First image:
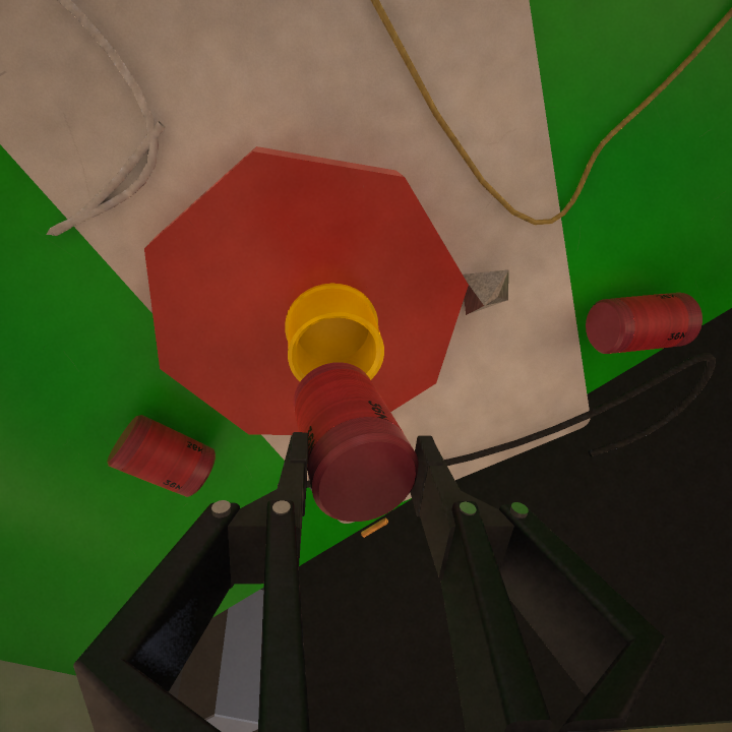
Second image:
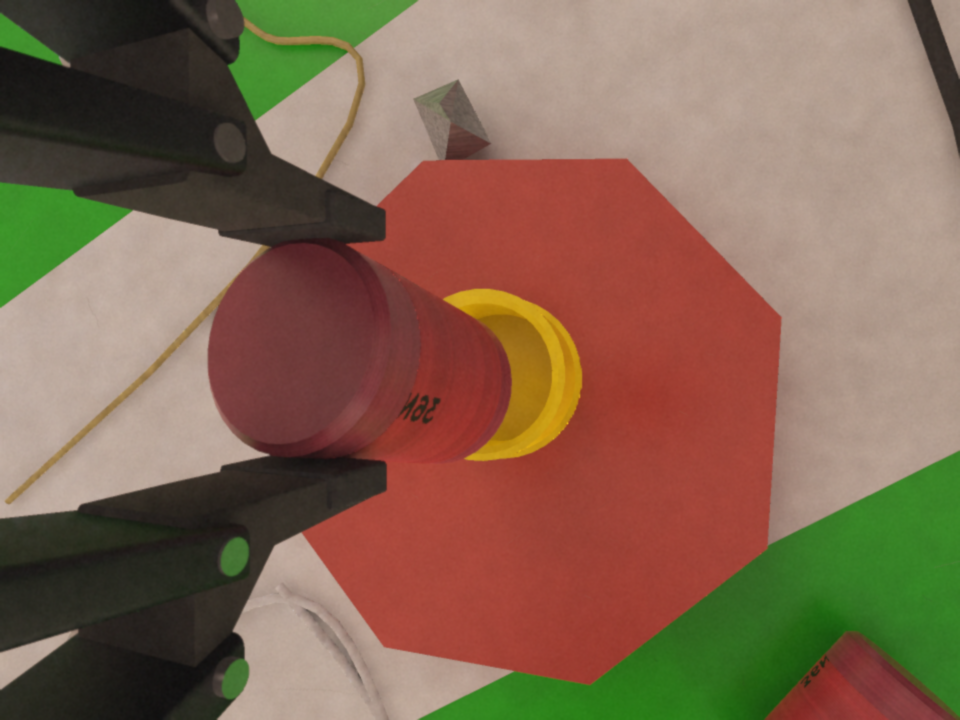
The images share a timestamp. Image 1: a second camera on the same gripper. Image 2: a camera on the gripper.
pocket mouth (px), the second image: [479, 374]
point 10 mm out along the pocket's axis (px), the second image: [470, 372]
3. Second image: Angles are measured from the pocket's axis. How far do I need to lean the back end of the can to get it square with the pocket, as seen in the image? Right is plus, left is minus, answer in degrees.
9°
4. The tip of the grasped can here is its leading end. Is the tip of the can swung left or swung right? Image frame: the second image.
It's swung right.
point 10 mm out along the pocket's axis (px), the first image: [338, 366]
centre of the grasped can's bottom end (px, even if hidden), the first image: [333, 397]
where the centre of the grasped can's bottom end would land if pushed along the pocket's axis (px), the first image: [328, 355]
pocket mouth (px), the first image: [336, 355]
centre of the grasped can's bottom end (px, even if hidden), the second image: [443, 387]
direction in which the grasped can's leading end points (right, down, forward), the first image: [-0.27, -0.42, 0.87]
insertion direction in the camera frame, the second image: [0.23, 0.05, 0.97]
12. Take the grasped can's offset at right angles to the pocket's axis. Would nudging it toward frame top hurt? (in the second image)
No
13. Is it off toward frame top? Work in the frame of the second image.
No
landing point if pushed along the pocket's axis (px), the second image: [478, 389]
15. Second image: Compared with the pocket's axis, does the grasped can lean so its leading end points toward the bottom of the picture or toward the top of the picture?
down
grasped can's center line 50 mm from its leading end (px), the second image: [320, 351]
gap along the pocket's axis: 36.1 mm
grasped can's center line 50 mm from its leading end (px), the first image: [361, 465]
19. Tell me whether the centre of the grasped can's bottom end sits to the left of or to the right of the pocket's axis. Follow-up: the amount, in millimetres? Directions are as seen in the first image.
left, 4.5 mm
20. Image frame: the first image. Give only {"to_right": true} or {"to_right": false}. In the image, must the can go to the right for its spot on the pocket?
{"to_right": true}
